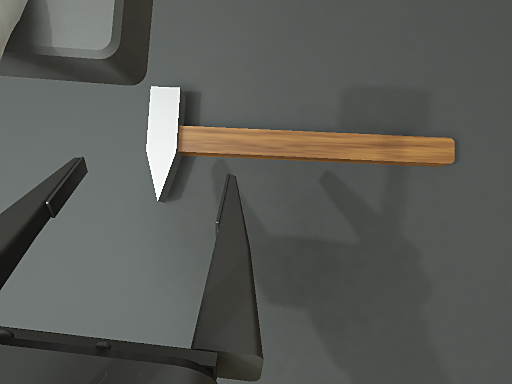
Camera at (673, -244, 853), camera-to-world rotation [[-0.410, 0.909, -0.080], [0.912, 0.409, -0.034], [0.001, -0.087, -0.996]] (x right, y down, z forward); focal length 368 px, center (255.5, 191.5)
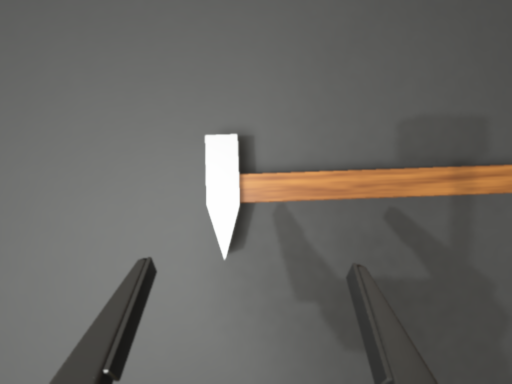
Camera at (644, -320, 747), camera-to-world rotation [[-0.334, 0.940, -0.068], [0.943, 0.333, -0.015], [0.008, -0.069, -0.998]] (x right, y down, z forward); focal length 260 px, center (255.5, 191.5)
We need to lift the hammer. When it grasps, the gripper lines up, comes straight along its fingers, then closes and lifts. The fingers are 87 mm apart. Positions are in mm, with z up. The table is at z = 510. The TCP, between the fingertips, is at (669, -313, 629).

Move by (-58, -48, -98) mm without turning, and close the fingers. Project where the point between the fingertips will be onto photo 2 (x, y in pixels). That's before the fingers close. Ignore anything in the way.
(222, 156)

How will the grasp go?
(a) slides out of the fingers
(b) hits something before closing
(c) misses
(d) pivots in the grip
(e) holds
e

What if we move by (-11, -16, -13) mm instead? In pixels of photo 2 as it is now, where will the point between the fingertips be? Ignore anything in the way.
(229, 230)

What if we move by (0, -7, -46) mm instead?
(241, 247)
